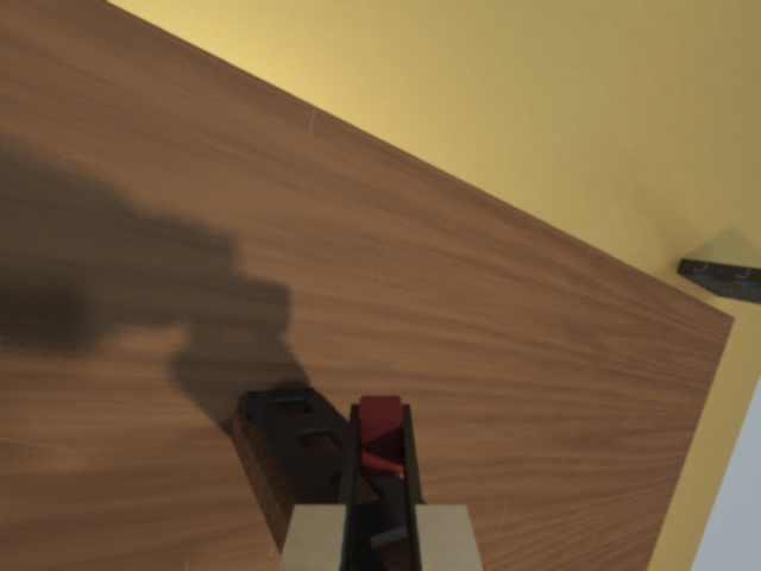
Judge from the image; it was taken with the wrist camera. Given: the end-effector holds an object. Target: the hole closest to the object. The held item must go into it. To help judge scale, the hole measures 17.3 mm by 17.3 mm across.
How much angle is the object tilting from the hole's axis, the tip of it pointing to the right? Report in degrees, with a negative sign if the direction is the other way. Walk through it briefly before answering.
Tip at (380, 463)
20 mm back along its center line: (380, 419)
If it were straight, that would be at (389, 416)
The difference has a component of 8.6 px to the left
At about 2.55 px/mm, that's 8.6 / 2.55 = 3.4 mm
Its back end leans asin(3.4 / 20) = 10° that way, so its tip points to the right
Answer: 10

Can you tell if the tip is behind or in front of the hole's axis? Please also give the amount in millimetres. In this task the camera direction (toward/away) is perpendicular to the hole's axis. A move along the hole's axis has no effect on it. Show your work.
Tip at (380, 463), hole at (355, 485)
Gap along the axis ≈ 9.2 mm
Pushed straight in, it lands at (376, 483)
Its miss has a component of 6.8 px away from the viewer
Scale that way ≈ 1.57 px/mm
Offset = 6.8 / 1.57 = 4.3 mm
Answer: Behind, 4.3 mm

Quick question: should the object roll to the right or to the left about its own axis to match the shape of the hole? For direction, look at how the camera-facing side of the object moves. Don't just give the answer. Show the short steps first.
Across its tip, its midline runs from (359, 463) to (401, 463)
Matched to the hole, that would run from (362, 470) to (397, 455)
So it's rolled about 32° to the left
Answer: Right

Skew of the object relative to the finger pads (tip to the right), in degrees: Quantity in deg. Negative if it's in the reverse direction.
0

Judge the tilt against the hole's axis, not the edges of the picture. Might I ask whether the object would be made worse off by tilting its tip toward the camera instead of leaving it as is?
No

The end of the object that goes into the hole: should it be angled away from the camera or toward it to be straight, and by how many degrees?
Toward the camera, 8°

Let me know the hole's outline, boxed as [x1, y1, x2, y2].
[326, 468, 384, 505]

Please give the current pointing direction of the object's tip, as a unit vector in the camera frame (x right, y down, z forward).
[0.00, 0.97, 0.25]

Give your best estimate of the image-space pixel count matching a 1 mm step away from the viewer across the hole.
1.6

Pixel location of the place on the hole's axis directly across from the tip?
(359, 464)
